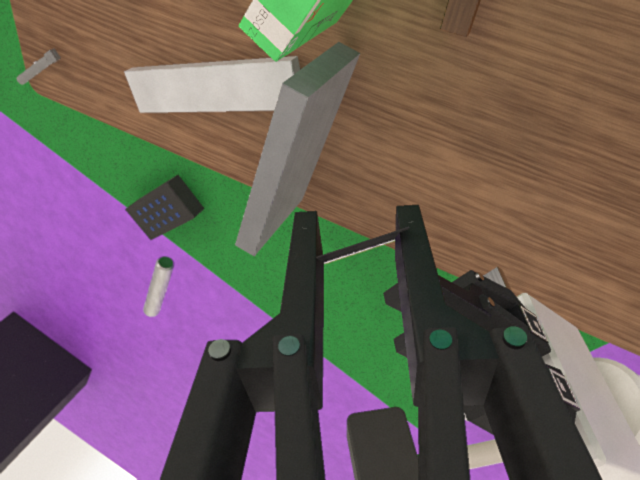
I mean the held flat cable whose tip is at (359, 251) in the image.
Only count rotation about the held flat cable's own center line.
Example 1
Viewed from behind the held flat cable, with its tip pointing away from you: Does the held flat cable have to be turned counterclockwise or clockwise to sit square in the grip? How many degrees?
15 degrees clockwise

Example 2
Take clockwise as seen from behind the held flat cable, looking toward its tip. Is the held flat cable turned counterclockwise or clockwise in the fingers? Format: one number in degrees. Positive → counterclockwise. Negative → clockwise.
15

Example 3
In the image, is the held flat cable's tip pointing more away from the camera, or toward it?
away

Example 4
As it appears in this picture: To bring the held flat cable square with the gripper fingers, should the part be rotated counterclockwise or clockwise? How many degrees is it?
15 degrees clockwise

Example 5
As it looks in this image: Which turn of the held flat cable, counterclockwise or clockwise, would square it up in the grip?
clockwise
